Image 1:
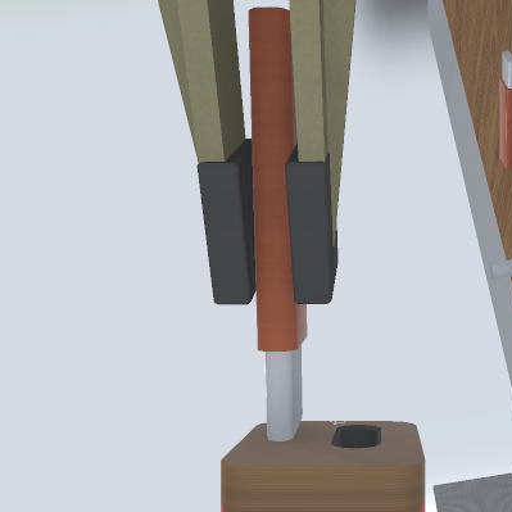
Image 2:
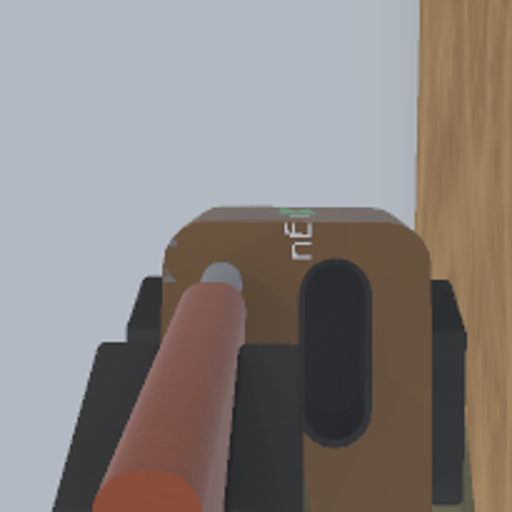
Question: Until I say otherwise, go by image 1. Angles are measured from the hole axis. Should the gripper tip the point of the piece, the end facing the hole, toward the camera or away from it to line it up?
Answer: Toward the camera
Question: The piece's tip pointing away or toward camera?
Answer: away
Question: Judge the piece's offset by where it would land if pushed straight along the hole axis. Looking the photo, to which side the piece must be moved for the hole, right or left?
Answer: Right
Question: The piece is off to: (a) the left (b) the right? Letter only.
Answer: a
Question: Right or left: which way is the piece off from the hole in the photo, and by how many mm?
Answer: Left, 15 mm
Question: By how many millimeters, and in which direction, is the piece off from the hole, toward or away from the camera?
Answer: 3 mm away from the camera
